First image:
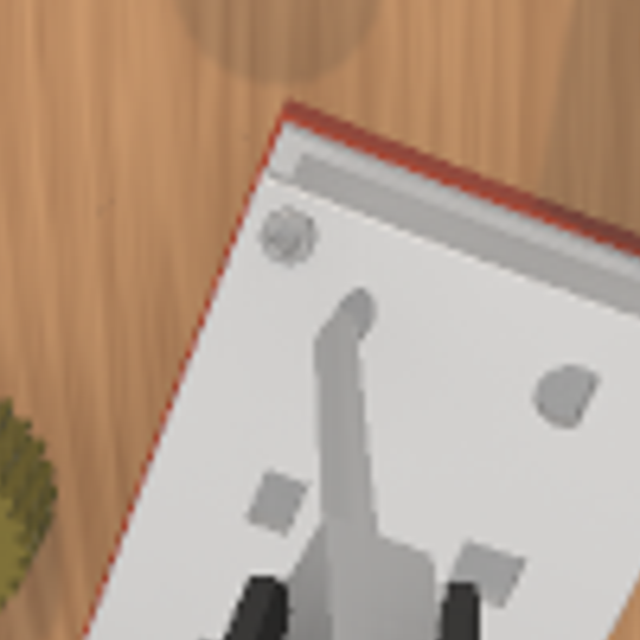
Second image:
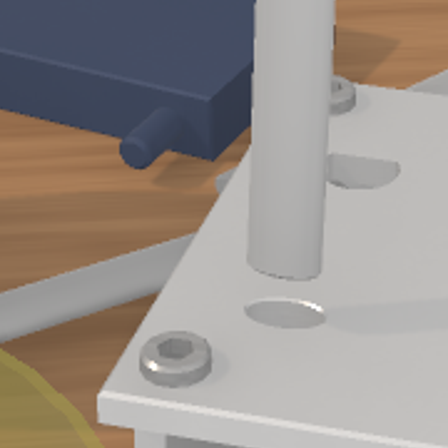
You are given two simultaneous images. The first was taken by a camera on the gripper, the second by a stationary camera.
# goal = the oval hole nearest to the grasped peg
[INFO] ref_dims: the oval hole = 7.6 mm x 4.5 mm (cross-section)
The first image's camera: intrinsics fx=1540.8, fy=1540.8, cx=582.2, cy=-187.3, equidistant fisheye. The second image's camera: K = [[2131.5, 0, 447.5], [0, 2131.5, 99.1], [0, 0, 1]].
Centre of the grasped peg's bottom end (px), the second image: (283, 270)
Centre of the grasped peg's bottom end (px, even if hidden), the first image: (335, 335)
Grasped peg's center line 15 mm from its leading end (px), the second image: (290, 120)
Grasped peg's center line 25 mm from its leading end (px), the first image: (342, 442)
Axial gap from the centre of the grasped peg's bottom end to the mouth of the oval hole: 5.9 mm
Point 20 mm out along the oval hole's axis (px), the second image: (285, 127)
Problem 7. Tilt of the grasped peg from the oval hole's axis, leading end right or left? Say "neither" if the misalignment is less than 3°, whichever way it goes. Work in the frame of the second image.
neither
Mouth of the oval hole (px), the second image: (285, 313)
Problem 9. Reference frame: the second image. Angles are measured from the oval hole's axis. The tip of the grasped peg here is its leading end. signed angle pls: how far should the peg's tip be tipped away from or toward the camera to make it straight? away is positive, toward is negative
+6°
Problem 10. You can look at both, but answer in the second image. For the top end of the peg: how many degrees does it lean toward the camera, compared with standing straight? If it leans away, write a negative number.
-6°
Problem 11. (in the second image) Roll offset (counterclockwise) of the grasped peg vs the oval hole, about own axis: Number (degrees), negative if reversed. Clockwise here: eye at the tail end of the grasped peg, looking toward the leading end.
-6
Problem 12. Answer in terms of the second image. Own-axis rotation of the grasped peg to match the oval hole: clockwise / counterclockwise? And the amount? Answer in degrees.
6° counterclockwise
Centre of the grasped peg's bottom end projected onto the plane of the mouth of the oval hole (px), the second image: (283, 323)
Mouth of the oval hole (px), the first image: (353, 318)
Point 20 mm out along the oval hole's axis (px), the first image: (340, 389)
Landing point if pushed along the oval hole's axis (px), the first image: (339, 316)
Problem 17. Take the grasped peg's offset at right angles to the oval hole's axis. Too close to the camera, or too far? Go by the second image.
Too close.
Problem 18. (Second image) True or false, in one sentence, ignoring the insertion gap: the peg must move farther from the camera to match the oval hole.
True, it must move farther from the camera.
